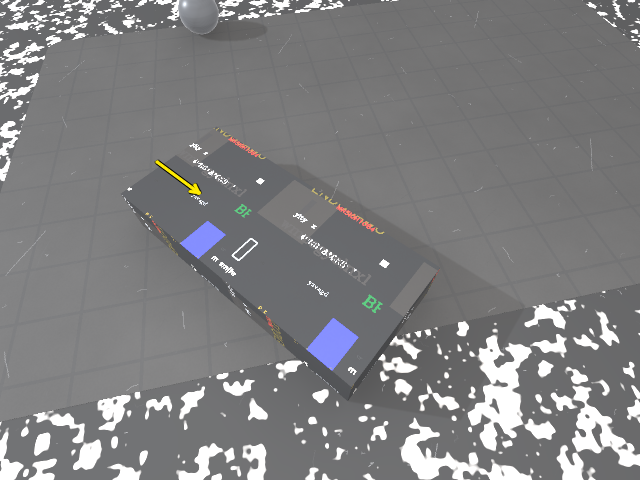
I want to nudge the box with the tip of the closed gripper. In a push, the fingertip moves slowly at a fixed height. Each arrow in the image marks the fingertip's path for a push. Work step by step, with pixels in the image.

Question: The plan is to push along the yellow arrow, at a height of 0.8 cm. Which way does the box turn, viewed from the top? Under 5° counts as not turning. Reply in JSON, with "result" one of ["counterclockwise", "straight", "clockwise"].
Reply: Center of mass: (272, 243)
Path: (157, 161) to (198, 192)
Looking along the push, its line passes 0.1 cm left of the center of mass.
That leaves almost no lever to turn it.
Answer: {"result": "straight"}
